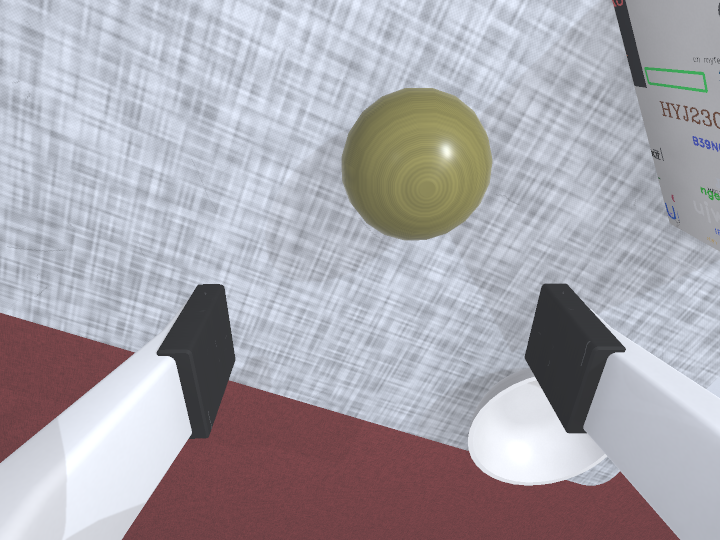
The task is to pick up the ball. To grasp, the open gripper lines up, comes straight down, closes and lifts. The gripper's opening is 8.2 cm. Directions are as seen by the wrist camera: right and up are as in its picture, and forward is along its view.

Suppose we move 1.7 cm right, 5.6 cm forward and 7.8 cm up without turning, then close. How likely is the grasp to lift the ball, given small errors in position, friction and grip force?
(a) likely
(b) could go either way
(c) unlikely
a
